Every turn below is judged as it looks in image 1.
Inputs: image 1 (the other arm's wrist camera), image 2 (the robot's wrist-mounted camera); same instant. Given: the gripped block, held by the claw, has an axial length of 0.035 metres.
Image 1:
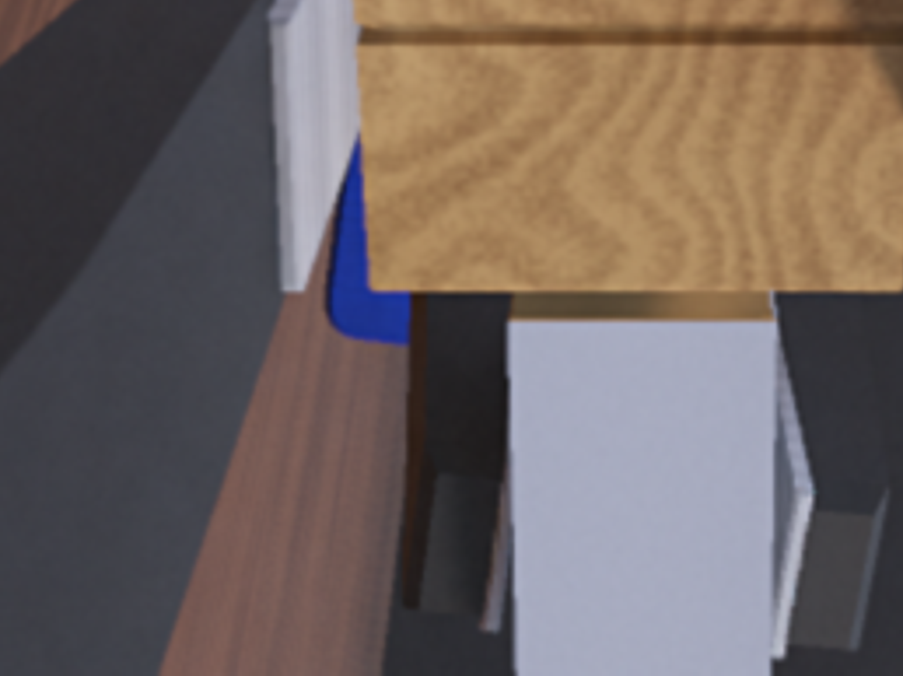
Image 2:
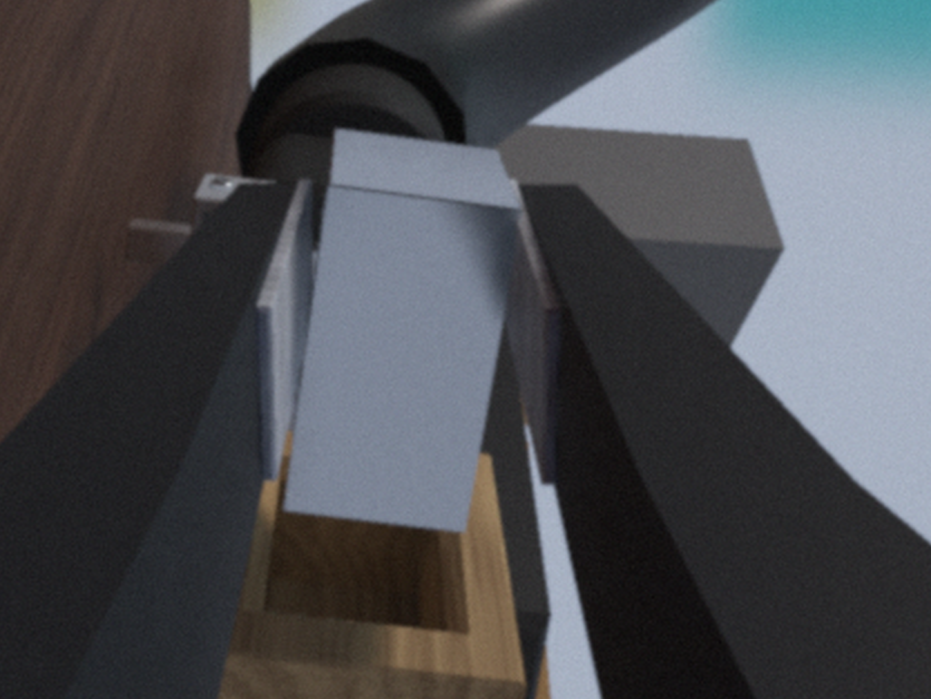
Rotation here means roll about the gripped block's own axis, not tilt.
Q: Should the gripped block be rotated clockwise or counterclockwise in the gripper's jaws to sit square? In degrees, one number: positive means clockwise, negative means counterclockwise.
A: -2.3
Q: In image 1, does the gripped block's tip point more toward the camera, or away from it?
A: Toward
